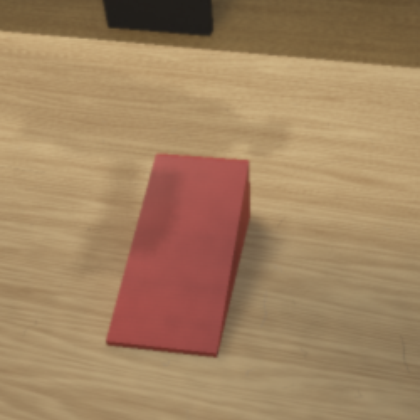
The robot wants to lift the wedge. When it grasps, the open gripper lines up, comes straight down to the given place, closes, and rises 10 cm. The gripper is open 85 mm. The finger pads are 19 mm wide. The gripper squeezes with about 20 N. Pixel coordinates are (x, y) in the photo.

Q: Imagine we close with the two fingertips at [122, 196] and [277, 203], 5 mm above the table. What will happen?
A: It's held firmly, and lifts cleanly.
